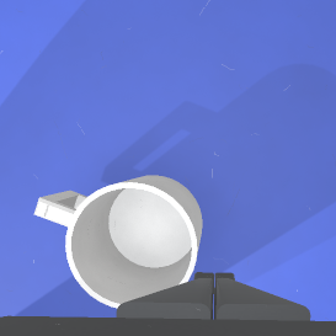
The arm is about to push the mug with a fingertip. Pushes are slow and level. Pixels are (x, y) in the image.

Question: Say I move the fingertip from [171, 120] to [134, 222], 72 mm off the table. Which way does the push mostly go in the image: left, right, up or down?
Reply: down

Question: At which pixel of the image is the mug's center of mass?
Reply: [138, 229]

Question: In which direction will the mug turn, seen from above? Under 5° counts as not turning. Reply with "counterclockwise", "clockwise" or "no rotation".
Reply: no rotation
